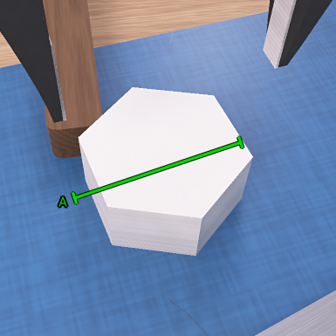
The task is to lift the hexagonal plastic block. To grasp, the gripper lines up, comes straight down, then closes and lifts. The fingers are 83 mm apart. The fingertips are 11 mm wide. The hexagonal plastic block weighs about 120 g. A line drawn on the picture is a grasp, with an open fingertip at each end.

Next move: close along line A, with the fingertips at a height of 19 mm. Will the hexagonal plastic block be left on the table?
No
